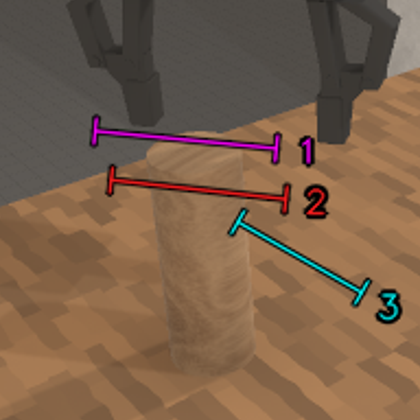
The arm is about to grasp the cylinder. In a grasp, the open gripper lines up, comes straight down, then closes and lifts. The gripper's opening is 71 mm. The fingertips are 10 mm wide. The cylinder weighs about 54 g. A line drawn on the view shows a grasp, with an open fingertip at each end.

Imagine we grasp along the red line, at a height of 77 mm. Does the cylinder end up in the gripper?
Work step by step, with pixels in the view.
Open fingertips: (111, 180) and (285, 199)
Way in: clear.
The fingers overlap it by 16 mm from their tips.
Width at the pads: 34 mm
Once gripped, the pads press on it head-on.
Weight: about 54 g
Center of mass: (204, 256), 0 mm horizontally from the middle of where it's gripped
The pads can hold that.
Answer: Yes.
